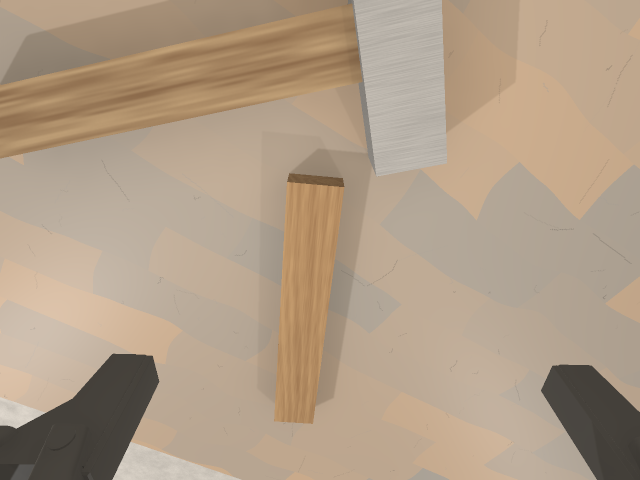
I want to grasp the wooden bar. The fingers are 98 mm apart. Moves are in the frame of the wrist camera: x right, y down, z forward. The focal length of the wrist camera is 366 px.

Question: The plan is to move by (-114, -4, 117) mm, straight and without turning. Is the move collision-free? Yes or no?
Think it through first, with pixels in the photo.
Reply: Path of the gripper's tip: (352, 372) to (135, 292)
Height above the table: 125 mm to 20 mm
Nothing is in the way.
Answer: Yes
